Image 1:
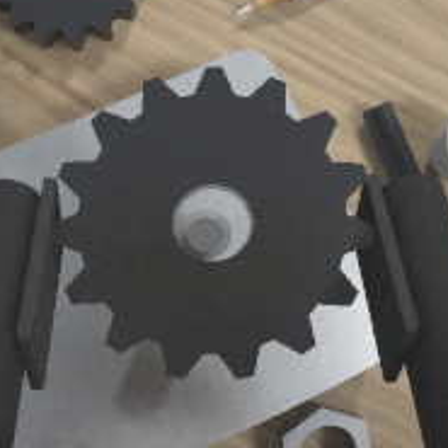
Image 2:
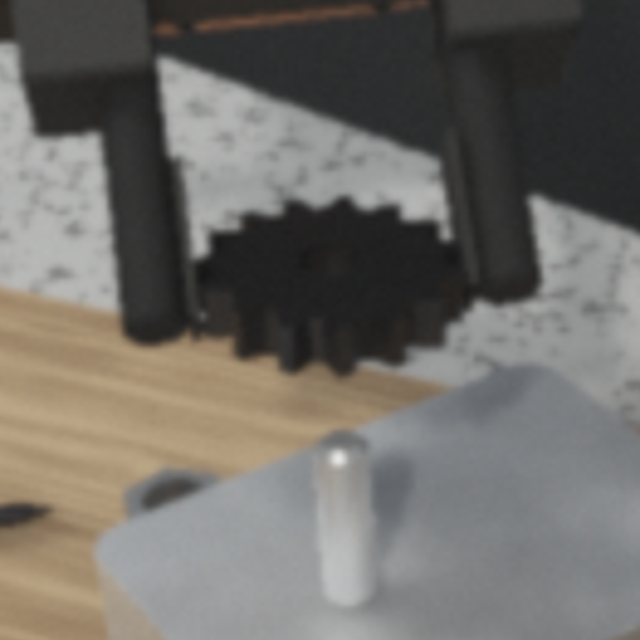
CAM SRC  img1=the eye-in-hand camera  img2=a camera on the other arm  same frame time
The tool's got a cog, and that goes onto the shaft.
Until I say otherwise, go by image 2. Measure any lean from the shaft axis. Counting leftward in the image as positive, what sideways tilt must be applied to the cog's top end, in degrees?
2°
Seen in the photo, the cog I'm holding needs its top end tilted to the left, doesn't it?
Yes
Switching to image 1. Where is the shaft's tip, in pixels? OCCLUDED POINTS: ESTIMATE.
(205, 234)
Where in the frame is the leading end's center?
(212, 225)
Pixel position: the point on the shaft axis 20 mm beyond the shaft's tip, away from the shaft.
(210, 229)
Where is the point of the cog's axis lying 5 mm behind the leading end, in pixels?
(212, 223)
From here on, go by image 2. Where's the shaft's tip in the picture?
(340, 440)
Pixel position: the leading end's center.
(331, 305)
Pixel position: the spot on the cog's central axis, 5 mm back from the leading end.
(330, 277)
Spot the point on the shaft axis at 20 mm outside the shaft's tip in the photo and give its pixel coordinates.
(332, 337)
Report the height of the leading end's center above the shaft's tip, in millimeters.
26.1 mm
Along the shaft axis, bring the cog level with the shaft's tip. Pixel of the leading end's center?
(340, 441)
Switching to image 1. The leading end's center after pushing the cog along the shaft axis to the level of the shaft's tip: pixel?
(205, 232)
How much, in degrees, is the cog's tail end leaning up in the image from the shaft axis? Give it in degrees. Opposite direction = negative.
-1
